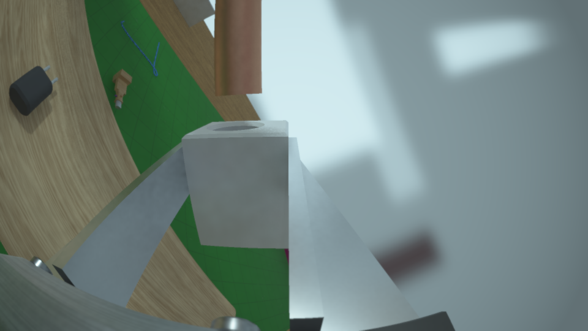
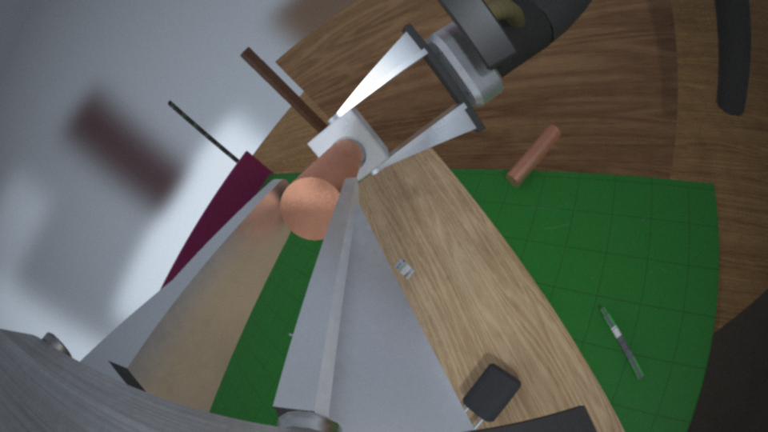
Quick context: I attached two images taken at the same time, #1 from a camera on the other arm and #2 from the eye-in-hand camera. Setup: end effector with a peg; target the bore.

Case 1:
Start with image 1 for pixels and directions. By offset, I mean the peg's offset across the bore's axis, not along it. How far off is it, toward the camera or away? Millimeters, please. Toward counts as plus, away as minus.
+1 mm
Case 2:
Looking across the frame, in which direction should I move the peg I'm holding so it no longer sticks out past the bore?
To the left.
